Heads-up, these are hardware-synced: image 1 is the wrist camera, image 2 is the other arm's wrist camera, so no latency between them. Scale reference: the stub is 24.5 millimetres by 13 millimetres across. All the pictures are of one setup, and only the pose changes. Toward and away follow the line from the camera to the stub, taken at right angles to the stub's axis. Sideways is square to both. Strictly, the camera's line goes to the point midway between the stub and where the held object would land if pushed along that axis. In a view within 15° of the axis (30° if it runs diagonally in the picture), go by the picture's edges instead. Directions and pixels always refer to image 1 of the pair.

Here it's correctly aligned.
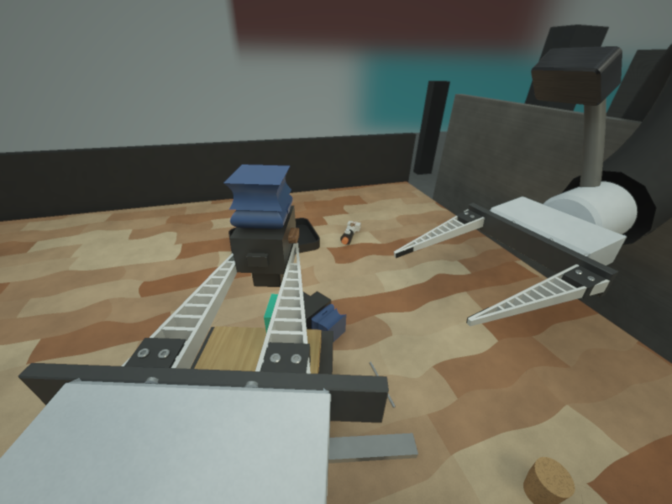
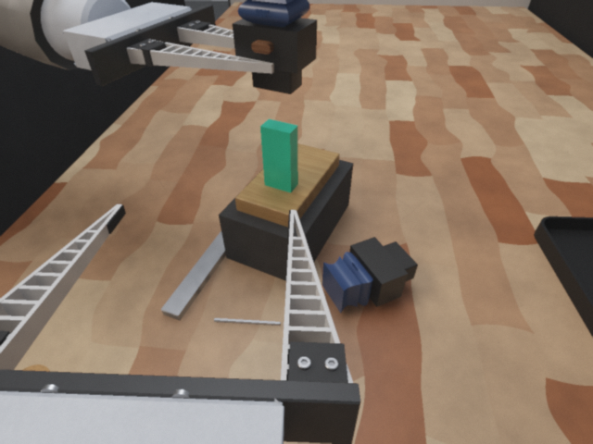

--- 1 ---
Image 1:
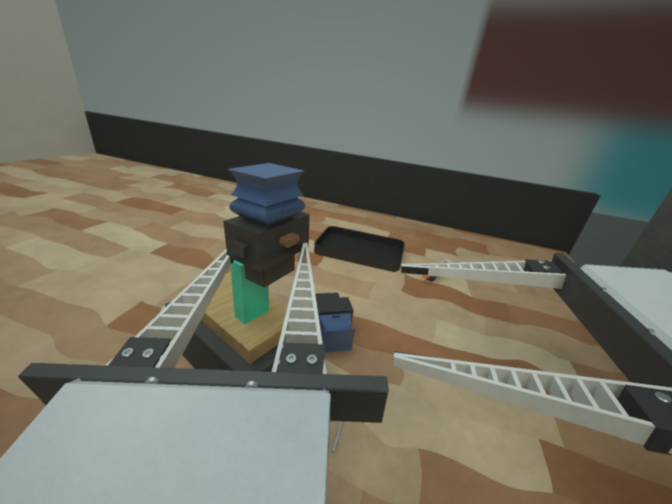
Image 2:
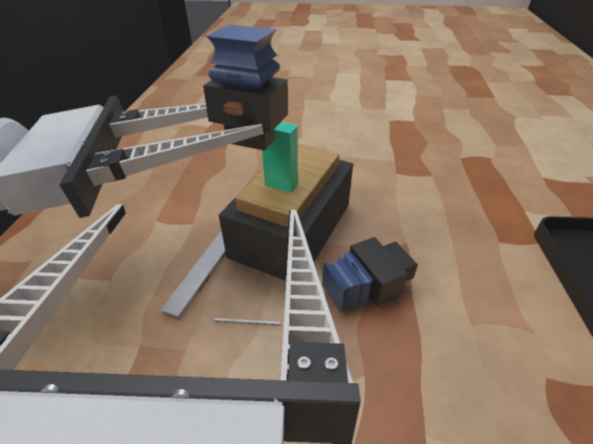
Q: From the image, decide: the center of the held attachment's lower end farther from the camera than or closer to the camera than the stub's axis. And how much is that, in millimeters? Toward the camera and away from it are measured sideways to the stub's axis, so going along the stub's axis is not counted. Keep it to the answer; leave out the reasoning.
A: Closer, 27.5 mm

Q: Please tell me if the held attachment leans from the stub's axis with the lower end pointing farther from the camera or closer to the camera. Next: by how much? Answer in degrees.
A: Closer, 2 deg
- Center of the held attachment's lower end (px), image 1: (270, 273)
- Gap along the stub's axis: 1.8 mm

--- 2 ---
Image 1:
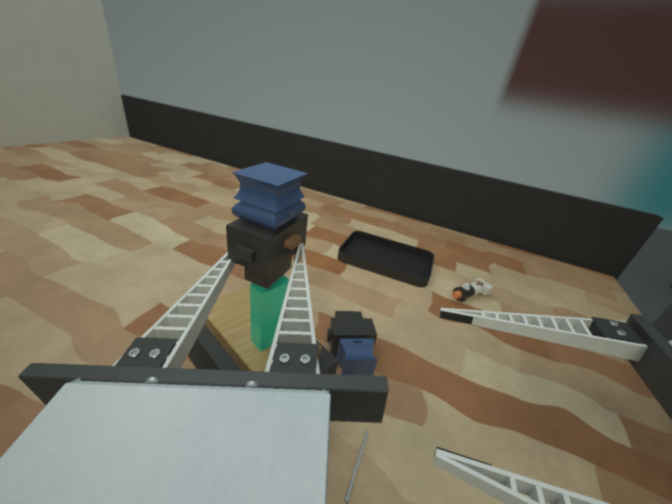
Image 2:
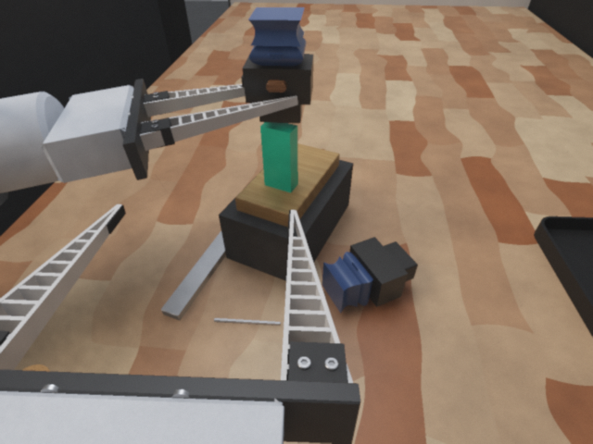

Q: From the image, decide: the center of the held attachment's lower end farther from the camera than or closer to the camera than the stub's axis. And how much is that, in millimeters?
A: Farther, 2.9 mm

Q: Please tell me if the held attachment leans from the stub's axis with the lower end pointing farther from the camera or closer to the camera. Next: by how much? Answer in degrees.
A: 0 deg
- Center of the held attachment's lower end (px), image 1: (268, 273)
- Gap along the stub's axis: 5.4 mm

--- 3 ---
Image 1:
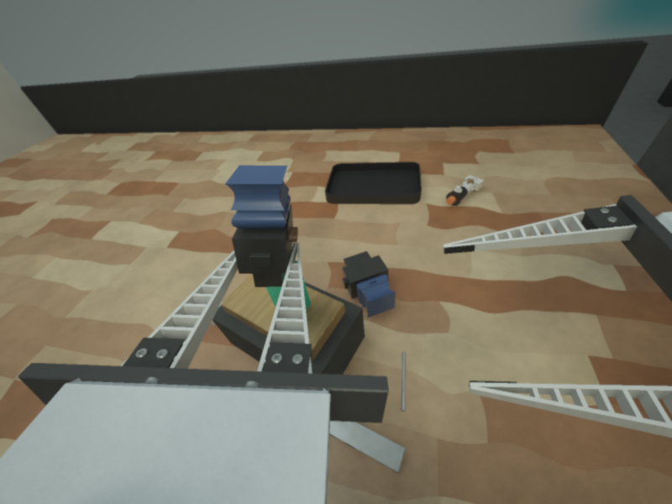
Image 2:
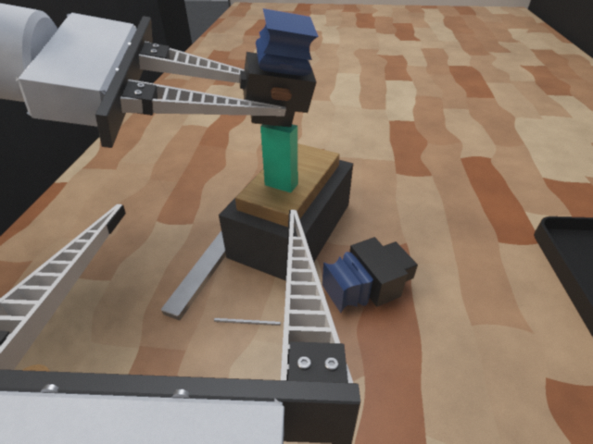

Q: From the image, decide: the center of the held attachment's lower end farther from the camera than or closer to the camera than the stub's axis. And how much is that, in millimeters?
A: Closer, 3.6 mm

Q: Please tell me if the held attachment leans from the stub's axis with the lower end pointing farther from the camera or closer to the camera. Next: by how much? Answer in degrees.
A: Closer, 8 deg
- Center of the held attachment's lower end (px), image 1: (271, 273)
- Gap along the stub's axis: 4.2 mm

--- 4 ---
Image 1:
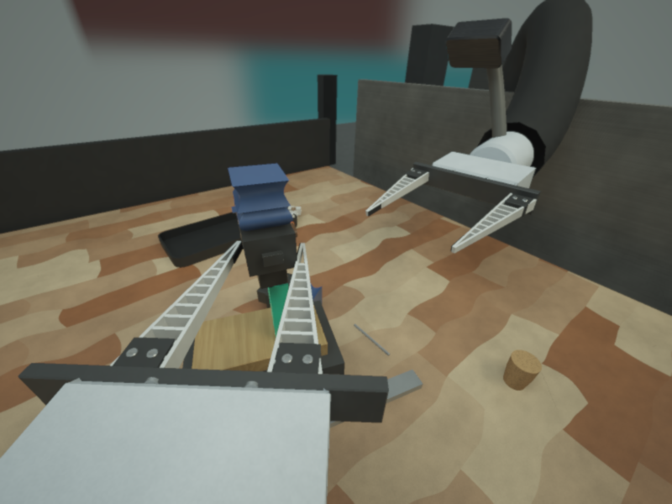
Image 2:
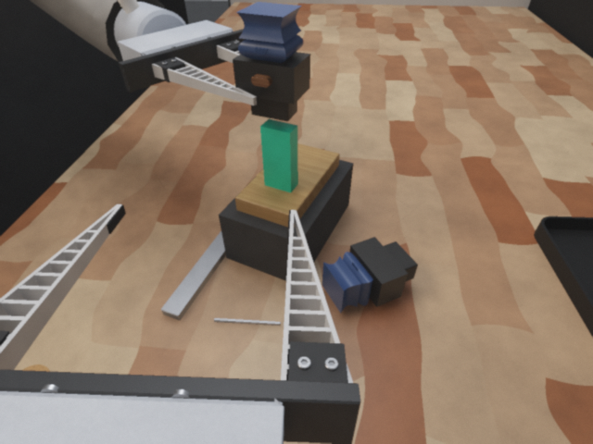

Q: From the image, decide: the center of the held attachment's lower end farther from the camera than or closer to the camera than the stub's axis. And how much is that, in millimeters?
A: Closer, 5.7 mm

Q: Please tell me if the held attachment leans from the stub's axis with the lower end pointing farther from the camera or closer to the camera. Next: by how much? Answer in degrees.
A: 0 deg
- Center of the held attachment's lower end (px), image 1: (270, 273)
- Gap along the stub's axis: 7.1 mm

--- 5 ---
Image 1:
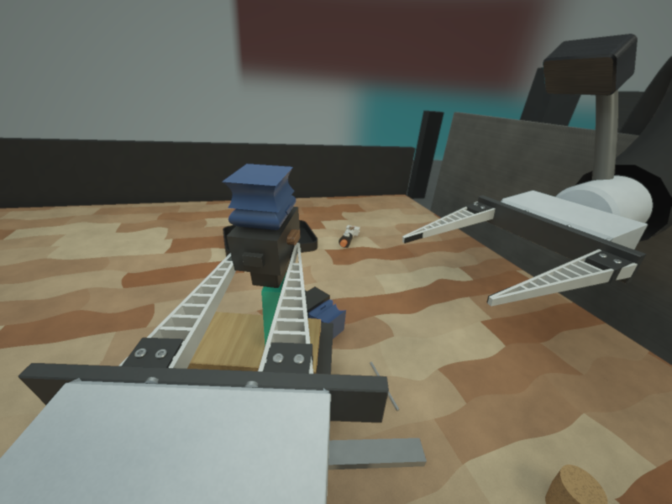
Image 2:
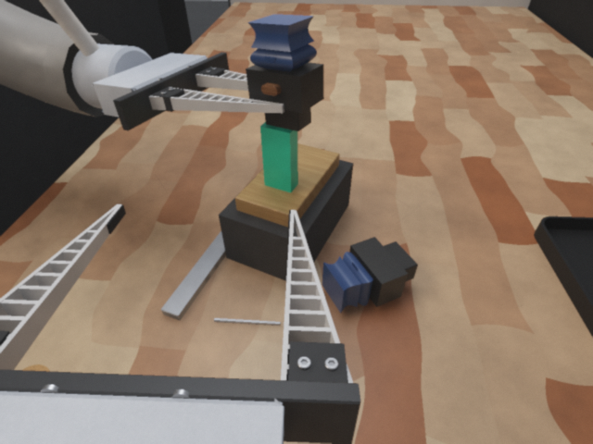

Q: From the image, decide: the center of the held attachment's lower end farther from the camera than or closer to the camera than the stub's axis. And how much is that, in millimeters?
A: Farther, 6.7 mm

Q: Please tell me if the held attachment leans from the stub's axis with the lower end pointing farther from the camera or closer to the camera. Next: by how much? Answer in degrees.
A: Farther, 4 deg
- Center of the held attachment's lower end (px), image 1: (272, 273)
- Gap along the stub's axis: 1.7 mm
